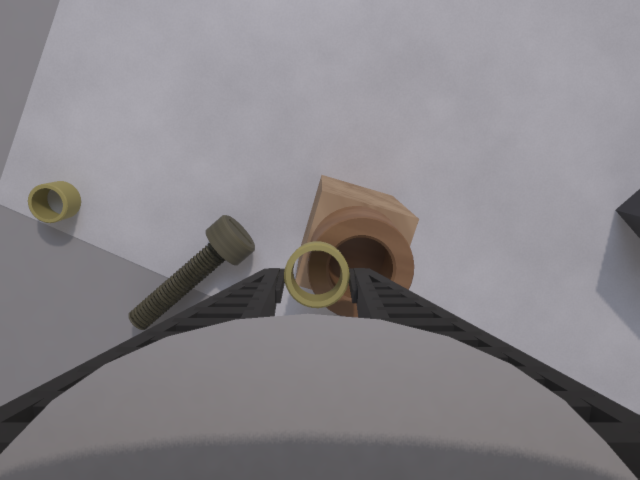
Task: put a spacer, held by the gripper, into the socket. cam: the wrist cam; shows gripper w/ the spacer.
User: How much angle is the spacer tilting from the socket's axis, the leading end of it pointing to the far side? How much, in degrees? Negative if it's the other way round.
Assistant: 10
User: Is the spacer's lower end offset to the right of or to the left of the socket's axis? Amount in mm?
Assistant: 13.8 mm left
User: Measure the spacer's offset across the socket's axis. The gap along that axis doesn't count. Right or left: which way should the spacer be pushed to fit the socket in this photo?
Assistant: It should be pushed to the right.
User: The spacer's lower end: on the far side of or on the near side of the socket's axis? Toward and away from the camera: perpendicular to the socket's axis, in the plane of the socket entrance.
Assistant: near side
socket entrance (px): (361, 269)
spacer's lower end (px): (317, 271)
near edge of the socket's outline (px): (356, 238)
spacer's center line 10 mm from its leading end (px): (316, 274)
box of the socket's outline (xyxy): [328, 238, 393, 300]
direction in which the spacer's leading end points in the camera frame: [0.00, -0.04, 1.00]
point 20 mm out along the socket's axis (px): (366, 288)
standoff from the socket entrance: 3.9 mm
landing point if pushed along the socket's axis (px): (317, 267)
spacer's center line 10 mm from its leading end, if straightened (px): (316, 280)
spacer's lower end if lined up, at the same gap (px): (362, 272)
